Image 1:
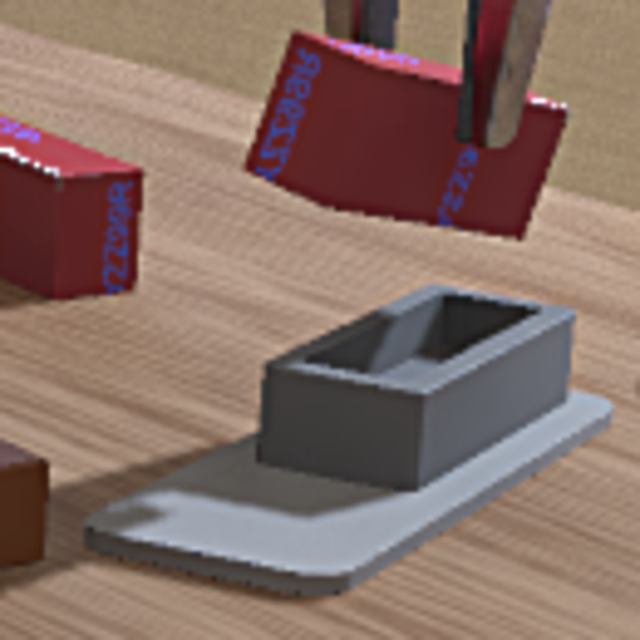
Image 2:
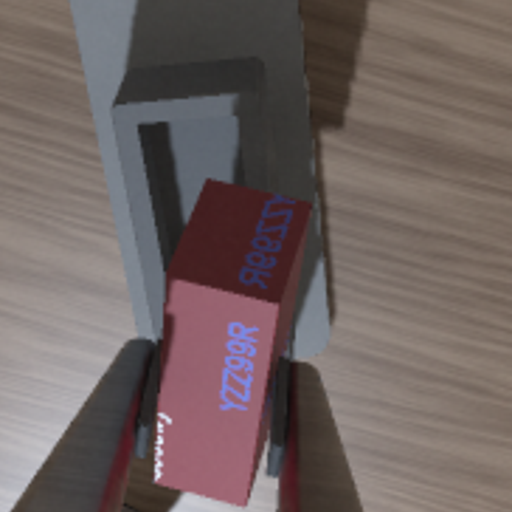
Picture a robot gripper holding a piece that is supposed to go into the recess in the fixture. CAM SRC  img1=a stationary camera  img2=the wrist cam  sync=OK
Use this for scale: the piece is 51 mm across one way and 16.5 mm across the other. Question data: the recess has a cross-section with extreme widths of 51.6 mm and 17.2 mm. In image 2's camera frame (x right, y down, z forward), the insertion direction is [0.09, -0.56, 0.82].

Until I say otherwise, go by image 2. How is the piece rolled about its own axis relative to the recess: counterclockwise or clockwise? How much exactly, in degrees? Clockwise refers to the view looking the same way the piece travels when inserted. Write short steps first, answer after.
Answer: Across its leading end, its midline runs from (196, 292) to (292, 316)
Matched to the recess, that would run from (197, 301) to (292, 308)
So it's rolled about 14° clockwise
So: 14 degrees clockwise

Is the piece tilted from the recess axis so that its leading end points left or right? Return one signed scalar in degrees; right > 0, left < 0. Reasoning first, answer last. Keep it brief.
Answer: Leading end at (244, 304)
20 mm back along its center line: (212, 394)
If it were straight, that would be at (235, 376)
The difference has a component of 19.2 px left
At about 6.49 px/mm, that's 19.2 / 6.49 = 3.0 mm
Its back end leans asin(3.0 / 20) = 9° that way, so its leading end points right
So: 9

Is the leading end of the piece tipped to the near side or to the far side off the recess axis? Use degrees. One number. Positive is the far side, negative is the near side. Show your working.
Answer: Leading end at (244, 304)
20 mm back along its center line: (212, 394)
If it were straight, that would be at (235, 376)
The difference has a component of 24.5 px to the far side
At about 5.19 px/mm, that's 24.5 / 5.19 = 4.7 mm
Its back end leans asin(4.7 / 20) = 14° that way, so its leading end points to the near side
So: -14
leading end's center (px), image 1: (387, 207)
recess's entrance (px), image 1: (426, 334)
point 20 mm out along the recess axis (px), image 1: (437, 205)
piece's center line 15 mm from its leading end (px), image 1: (421, 113)
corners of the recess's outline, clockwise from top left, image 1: (297, 361), (444, 291), (544, 309), (406, 382)
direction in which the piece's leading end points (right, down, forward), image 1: [-0.35, 0.94, 0.03]
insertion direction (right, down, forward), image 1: [-0.10, 0.98, 0.16]
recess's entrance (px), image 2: (207, 252)
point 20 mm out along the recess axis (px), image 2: (195, 313)
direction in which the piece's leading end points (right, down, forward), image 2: [0.26, -0.71, 0.66]
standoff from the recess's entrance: 18.4 mm
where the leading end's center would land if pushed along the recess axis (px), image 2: (251, 248)
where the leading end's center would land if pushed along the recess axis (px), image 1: (377, 325)
